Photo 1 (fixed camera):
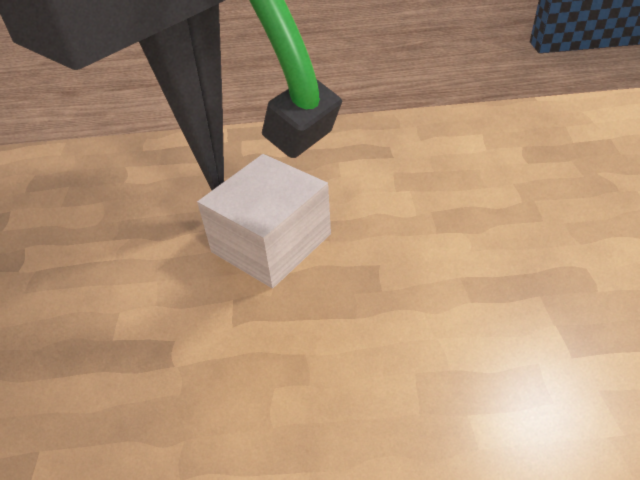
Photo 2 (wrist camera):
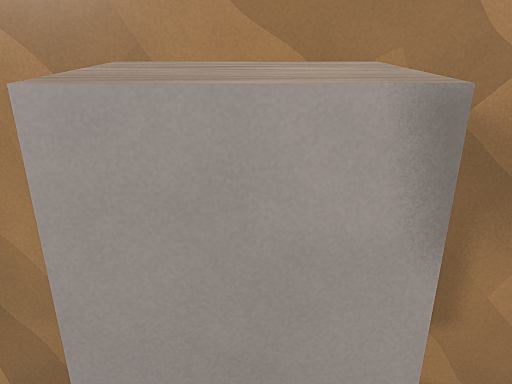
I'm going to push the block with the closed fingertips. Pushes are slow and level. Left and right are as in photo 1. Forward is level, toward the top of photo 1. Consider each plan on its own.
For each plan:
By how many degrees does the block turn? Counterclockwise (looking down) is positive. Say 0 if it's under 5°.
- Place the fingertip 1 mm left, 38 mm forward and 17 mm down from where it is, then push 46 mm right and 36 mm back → -23
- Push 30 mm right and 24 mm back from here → 0
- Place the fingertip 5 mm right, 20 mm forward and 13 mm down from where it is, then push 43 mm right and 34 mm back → -27
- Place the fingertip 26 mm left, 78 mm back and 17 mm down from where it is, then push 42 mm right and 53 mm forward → -21
